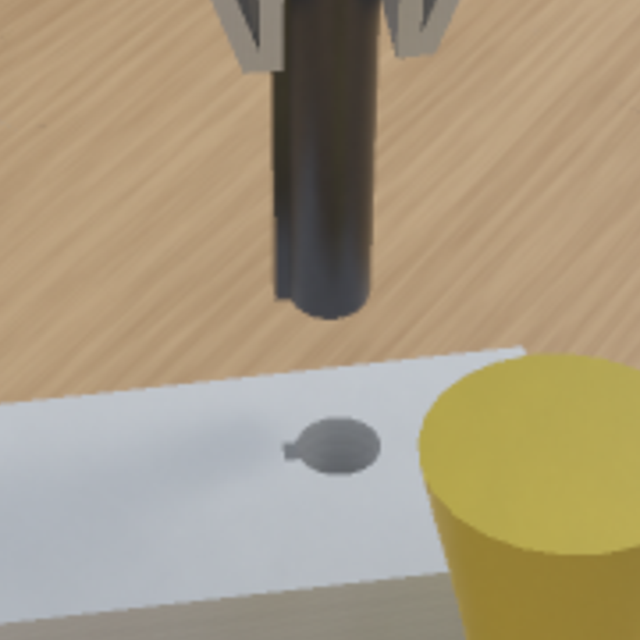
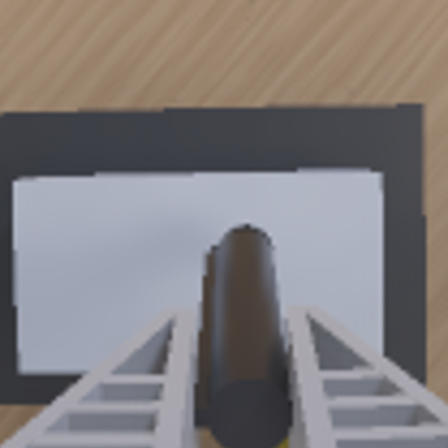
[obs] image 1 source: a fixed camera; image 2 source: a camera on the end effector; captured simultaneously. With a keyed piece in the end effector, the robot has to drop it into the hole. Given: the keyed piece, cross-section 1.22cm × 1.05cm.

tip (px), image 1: [328, 287]
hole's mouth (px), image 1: [338, 445]
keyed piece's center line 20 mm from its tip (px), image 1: [330, 178]
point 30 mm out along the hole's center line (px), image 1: [334, 266]
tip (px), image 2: [244, 257]
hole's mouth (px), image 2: [245, 252]
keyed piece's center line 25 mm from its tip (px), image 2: [245, 302]
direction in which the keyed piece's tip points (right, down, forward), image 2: [-0.04, -0.22, 0.97]
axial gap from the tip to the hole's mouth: 26 mm
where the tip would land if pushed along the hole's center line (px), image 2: [243, 245]
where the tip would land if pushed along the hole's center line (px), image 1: [332, 439]
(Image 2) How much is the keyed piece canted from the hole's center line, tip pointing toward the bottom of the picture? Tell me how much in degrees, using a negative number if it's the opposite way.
-11
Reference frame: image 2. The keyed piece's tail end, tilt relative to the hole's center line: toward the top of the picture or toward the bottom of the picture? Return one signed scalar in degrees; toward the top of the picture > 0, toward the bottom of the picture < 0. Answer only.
-11
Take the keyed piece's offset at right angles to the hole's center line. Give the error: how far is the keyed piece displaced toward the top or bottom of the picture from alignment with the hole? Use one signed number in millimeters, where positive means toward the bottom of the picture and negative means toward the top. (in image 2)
-1 mm
